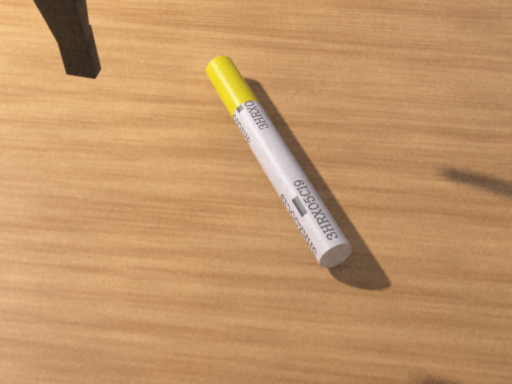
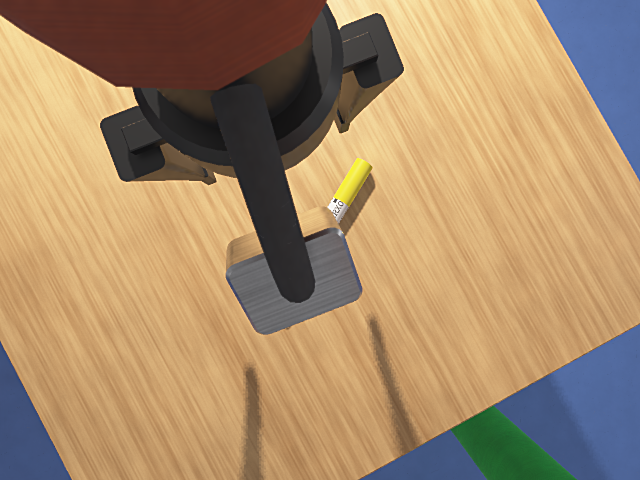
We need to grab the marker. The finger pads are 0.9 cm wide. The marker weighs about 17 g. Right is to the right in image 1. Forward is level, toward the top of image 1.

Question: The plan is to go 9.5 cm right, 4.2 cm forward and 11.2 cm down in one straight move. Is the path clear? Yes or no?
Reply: No
